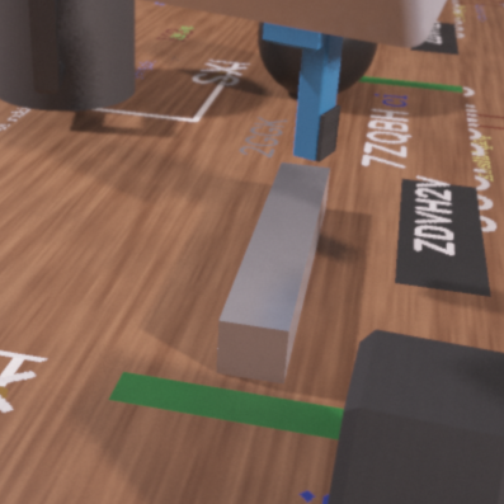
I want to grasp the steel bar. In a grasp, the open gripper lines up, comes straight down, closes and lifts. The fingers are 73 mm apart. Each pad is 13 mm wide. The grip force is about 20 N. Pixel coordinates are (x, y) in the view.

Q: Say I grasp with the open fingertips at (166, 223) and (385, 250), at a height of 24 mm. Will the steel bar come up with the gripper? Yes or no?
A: No
